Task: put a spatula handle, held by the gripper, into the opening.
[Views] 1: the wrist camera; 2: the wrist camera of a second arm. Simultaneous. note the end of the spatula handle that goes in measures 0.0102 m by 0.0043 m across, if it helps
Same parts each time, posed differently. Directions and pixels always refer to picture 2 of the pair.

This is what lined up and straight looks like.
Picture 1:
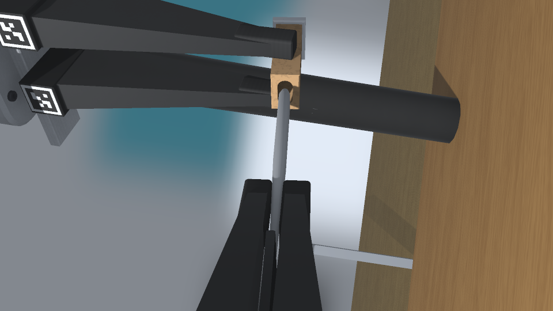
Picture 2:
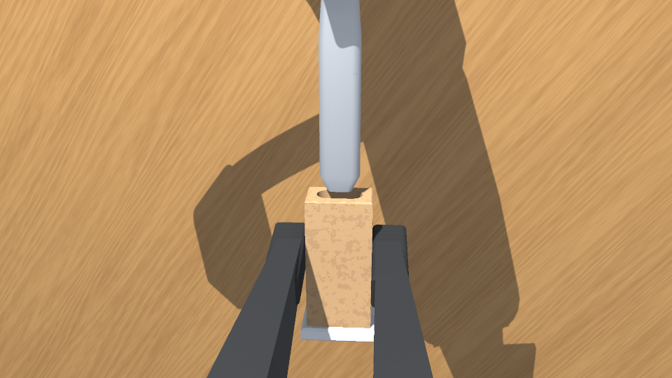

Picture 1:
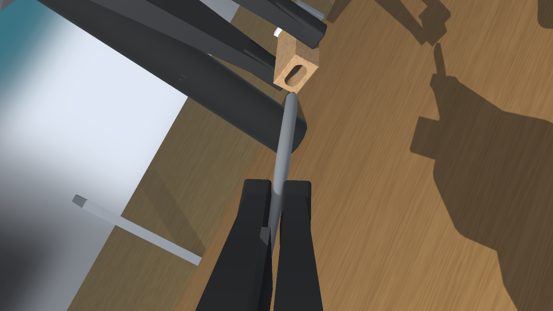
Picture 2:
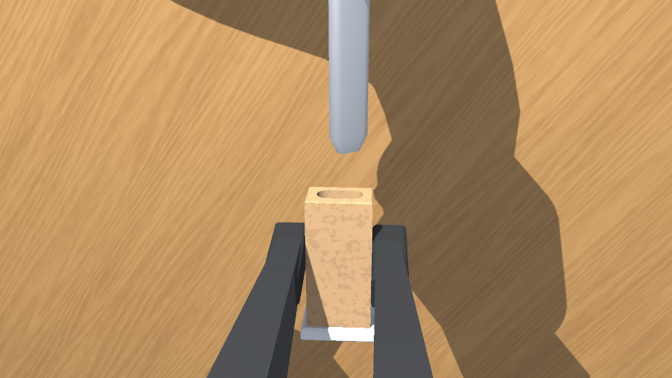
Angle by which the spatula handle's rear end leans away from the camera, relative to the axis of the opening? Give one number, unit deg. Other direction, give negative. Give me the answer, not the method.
-4
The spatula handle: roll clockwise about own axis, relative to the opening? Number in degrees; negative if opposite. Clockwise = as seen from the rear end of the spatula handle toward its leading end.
-32
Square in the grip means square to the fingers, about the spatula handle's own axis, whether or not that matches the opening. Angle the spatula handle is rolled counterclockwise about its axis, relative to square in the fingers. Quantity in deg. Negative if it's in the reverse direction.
0
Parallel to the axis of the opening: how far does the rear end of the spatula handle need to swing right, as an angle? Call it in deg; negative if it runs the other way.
0
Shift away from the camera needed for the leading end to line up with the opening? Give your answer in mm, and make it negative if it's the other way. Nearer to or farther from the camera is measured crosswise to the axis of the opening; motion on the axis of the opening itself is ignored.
-0.4
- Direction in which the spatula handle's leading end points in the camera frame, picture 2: [0.00, 0.91, 0.40]
